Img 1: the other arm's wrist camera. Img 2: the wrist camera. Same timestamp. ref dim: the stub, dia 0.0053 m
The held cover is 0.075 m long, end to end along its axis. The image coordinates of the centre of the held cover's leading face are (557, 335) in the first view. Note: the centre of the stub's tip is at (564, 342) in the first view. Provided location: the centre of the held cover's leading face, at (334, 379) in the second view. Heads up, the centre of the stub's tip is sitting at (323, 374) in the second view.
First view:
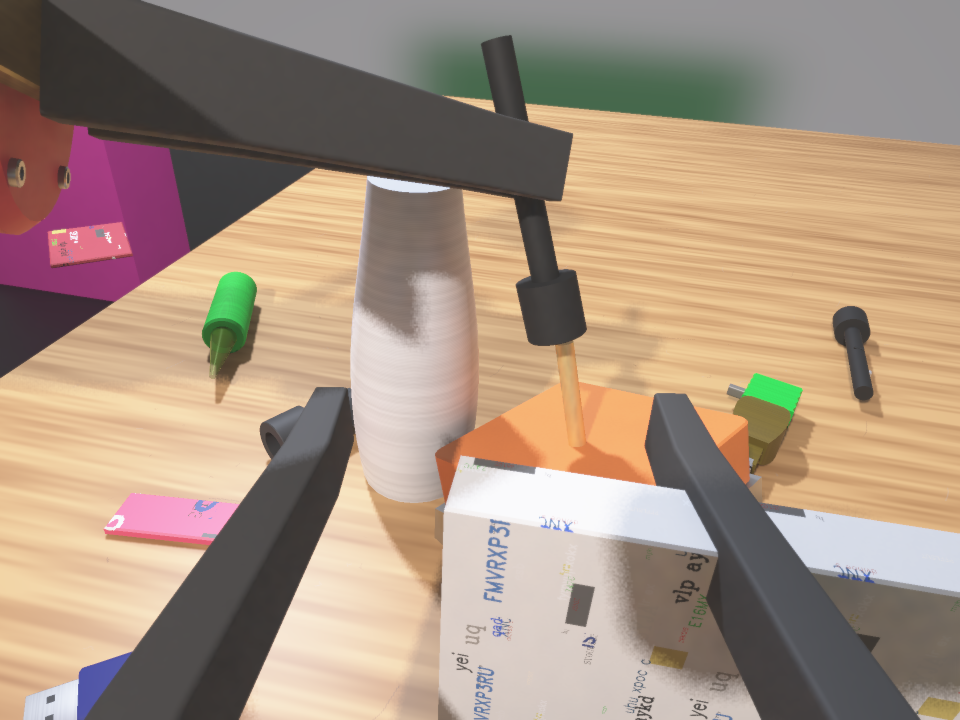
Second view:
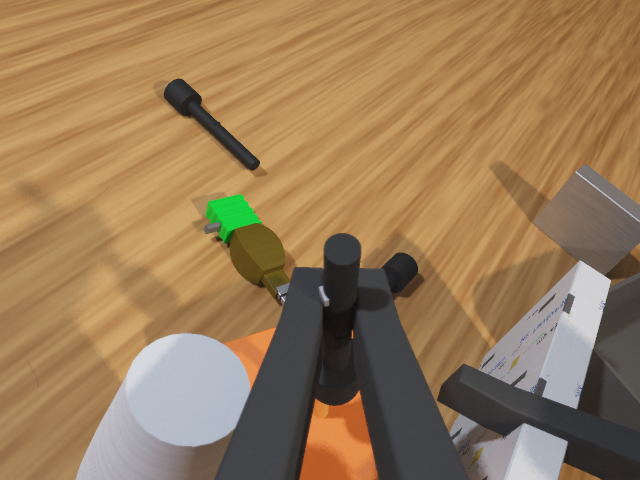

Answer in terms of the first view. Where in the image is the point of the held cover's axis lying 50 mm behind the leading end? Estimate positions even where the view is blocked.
(518, 147)
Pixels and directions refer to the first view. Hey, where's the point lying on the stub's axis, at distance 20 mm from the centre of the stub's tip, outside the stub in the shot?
(555, 272)
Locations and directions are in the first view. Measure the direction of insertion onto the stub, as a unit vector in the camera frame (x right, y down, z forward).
[0.17, 0.93, 0.33]
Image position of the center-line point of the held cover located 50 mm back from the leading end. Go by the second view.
(339, 305)
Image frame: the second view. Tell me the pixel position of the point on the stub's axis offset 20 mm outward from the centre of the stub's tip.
(325, 345)
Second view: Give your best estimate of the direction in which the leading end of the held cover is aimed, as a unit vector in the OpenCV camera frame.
[0.00, 0.54, 0.84]
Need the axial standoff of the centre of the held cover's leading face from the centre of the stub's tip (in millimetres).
3.7 mm
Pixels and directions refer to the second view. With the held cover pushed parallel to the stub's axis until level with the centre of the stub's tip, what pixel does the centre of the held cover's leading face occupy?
(333, 384)
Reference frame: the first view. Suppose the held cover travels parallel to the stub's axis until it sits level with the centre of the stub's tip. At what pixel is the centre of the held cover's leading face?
(559, 347)
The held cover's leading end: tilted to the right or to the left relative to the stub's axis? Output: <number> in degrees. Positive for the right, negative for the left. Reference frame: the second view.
1.1
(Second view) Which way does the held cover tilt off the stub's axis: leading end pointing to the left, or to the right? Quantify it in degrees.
right, 1.1°
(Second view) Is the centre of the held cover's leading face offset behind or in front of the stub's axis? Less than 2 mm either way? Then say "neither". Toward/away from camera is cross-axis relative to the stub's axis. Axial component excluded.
in front
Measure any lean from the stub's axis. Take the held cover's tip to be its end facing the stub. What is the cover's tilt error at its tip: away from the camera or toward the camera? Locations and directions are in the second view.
The tip is off by 3.7° away from the camera.
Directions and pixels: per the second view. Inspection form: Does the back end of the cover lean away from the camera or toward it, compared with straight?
The back end leans 3.7° toward the camera.
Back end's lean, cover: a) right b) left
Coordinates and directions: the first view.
b
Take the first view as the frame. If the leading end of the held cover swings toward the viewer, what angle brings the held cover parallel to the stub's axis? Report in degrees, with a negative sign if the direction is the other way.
0.3
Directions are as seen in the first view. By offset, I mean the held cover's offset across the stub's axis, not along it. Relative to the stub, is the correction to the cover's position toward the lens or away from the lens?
Away from the lens
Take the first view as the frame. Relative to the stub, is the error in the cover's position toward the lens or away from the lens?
Toward the lens
